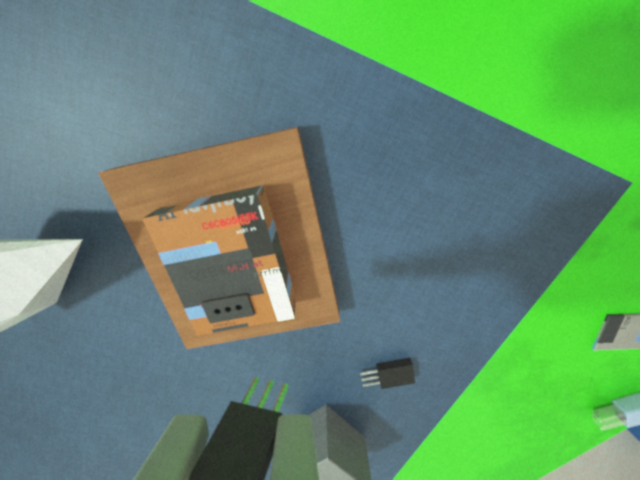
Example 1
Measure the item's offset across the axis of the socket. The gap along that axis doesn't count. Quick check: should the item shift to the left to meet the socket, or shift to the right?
It should shift to the left.
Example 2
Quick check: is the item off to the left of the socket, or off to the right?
It's off to the right.
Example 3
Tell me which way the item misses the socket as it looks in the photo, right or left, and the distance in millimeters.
Right, 24 millimeters
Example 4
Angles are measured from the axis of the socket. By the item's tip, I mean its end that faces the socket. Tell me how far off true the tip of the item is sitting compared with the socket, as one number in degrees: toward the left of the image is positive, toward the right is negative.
-13.1°
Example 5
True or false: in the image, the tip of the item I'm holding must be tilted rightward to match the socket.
False
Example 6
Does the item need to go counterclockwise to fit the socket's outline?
Yes
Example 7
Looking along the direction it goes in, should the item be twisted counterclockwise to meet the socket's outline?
Yes.
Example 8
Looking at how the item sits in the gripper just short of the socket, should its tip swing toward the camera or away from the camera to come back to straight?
Its tip should swing 6.7° away from the camera.
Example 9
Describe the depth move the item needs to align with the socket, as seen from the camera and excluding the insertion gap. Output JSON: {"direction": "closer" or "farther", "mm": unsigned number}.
{"direction": "farther", "mm": 10}
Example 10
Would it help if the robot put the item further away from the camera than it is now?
Yes
